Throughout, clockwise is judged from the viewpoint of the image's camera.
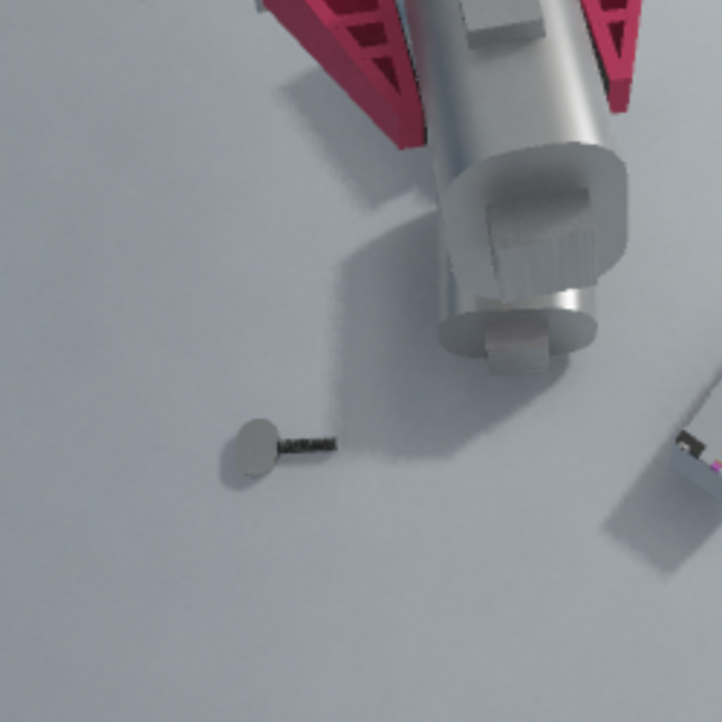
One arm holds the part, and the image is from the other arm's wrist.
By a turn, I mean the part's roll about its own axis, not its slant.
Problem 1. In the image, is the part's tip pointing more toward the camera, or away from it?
toward
